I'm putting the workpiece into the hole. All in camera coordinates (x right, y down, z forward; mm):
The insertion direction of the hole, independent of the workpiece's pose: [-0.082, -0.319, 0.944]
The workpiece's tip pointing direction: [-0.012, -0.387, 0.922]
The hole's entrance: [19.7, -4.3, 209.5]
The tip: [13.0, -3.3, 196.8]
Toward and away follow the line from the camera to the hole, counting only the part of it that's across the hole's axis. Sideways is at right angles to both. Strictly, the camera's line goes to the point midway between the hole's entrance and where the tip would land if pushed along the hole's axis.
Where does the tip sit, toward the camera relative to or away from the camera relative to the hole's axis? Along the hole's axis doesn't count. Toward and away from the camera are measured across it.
toward
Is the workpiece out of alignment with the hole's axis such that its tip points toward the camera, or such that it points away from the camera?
toward
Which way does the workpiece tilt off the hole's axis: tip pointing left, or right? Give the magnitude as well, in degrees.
right, 5 degrees
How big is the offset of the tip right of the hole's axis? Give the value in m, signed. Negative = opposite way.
-0.0054
